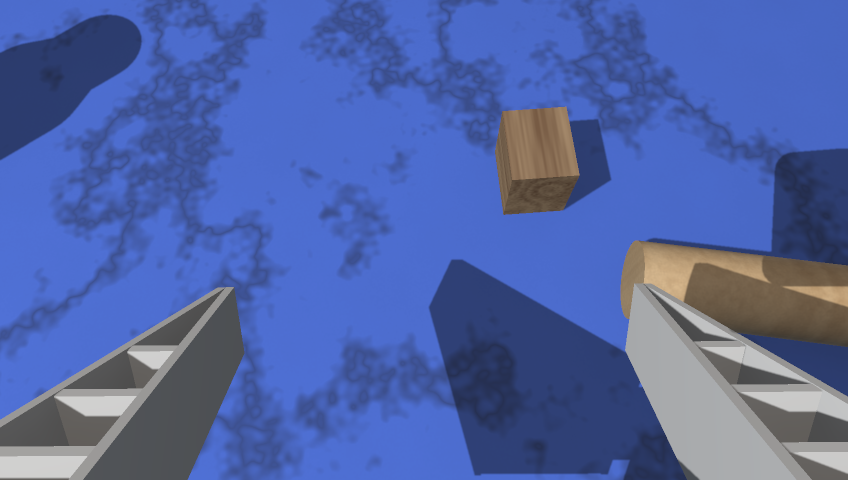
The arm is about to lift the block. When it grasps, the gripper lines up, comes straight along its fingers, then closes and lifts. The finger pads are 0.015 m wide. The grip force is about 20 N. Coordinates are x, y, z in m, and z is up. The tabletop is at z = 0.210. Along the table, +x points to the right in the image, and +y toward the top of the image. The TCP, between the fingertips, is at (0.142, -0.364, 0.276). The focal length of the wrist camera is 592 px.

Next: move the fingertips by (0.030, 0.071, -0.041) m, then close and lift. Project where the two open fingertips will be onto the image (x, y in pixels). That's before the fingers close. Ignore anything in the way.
(403, 129) and (657, 126)

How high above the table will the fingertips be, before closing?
0.025 m

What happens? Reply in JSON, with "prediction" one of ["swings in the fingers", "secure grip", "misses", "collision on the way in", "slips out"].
{"prediction": "secure grip"}

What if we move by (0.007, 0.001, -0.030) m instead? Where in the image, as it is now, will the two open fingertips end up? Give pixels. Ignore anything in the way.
(303, 348) and (620, 345)
